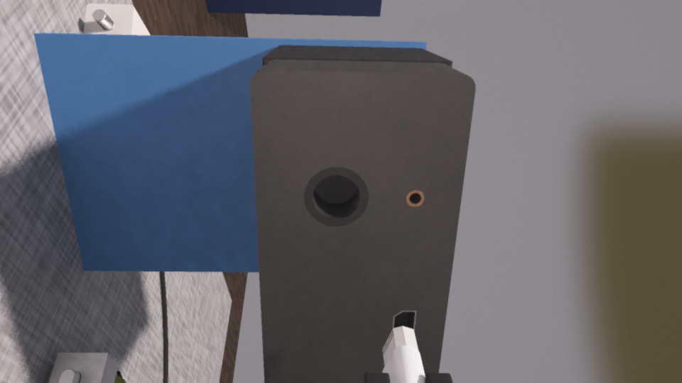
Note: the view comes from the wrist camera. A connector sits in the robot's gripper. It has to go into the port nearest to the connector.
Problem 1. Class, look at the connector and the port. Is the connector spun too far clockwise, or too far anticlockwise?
clockwise
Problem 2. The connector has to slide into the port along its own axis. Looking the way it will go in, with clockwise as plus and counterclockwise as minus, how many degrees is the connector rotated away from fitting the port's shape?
+19°
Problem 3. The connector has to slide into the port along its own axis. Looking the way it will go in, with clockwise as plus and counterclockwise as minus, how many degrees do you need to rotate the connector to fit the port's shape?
-19°
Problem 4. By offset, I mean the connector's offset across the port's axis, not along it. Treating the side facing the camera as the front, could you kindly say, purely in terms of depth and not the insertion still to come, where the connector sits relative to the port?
In front of it
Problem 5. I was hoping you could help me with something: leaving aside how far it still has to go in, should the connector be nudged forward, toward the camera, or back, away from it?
back
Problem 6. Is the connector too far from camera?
No
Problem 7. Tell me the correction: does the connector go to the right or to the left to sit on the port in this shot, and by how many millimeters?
To the right, 4 millimeters
